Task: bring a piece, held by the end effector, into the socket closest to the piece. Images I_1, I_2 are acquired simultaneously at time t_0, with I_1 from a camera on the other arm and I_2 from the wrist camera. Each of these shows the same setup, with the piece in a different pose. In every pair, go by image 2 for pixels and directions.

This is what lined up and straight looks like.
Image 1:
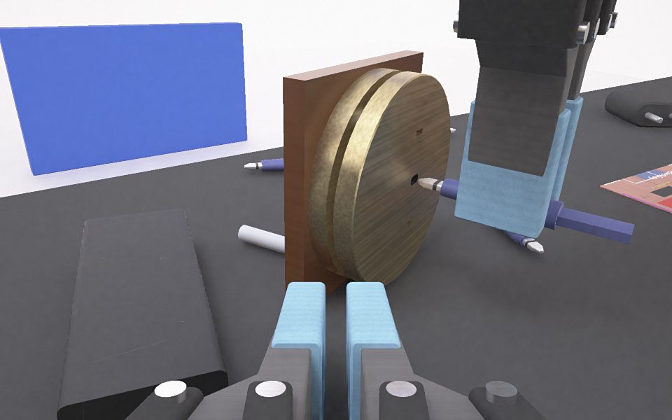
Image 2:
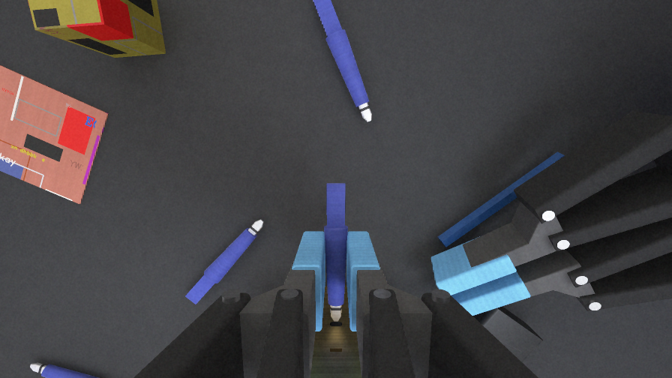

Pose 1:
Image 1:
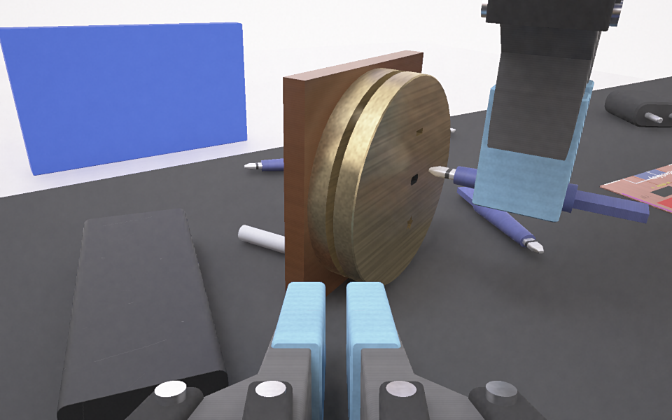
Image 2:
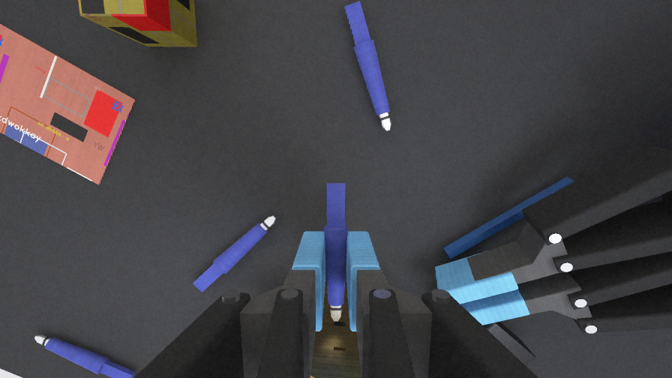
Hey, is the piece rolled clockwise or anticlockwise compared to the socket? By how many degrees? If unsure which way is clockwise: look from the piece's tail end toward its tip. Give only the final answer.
0.9° anticlockwise
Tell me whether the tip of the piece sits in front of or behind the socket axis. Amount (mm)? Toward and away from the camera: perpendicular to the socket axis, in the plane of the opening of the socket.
4.1 mm in front
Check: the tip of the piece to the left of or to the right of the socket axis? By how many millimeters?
1.8 mm left
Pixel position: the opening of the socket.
[339, 323]
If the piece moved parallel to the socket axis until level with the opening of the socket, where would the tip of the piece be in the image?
[335, 328]
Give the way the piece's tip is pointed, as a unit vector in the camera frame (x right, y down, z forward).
[0.00, 0.98, 0.18]
